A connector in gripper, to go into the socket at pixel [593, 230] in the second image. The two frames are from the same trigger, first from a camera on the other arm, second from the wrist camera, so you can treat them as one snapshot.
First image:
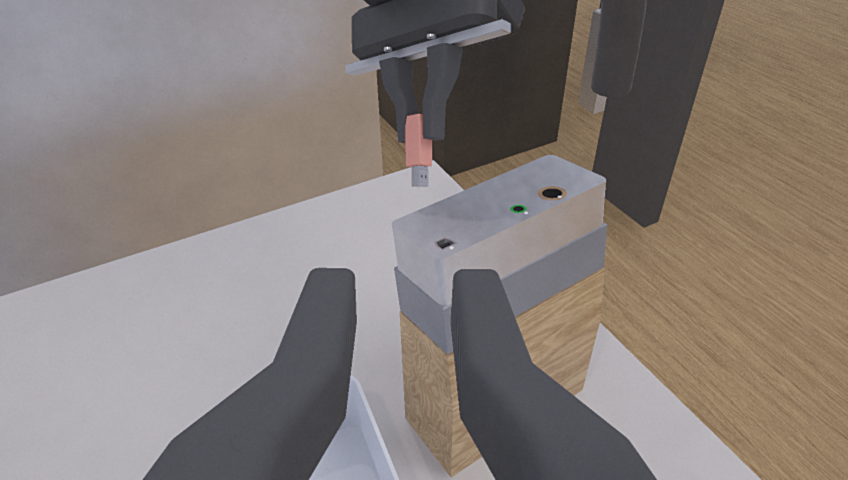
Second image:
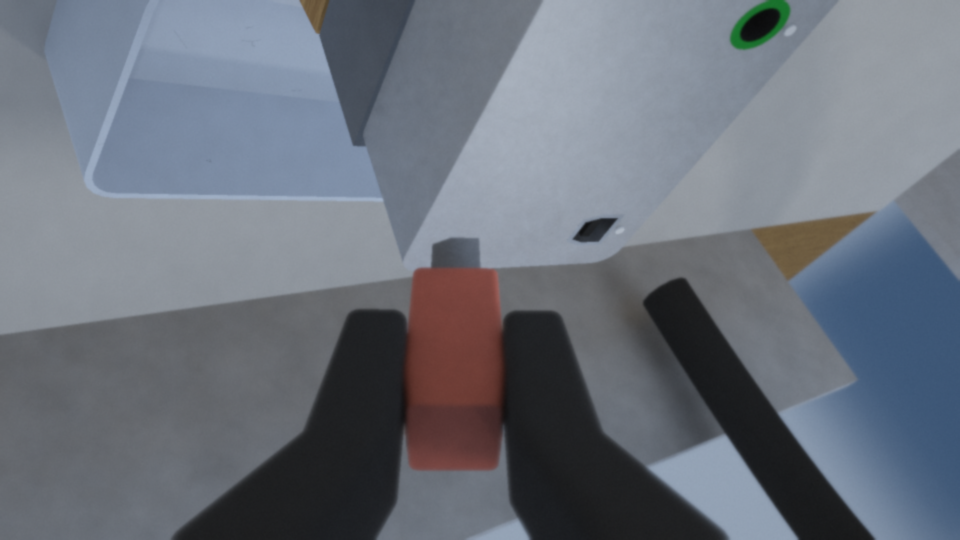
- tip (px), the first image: [419, 186]
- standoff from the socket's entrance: 13.9 mm
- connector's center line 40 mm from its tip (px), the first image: [418, 119]
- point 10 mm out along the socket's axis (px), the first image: [443, 227]
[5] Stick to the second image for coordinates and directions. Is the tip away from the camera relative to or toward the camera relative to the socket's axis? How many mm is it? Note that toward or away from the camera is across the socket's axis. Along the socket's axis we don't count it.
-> toward, 35.3 mm
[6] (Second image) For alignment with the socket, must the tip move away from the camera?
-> yes
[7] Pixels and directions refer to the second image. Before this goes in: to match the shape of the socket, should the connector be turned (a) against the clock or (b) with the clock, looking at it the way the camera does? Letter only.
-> b
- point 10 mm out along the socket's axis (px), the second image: [612, 270]
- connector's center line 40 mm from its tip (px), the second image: [454, 428]
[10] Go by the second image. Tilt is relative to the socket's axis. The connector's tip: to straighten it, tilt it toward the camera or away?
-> Toward, by 33°.
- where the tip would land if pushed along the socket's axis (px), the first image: [421, 206]
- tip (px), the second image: [455, 259]
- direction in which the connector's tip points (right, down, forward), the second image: [-0.02, -0.50, 0.86]
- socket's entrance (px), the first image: [444, 243]
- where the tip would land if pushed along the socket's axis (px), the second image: [431, 191]
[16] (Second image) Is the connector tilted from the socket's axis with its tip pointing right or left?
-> right
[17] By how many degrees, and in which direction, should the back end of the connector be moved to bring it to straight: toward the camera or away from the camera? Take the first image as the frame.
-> 34°, toward the camera
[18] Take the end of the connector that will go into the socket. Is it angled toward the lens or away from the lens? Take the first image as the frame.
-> Toward the lens
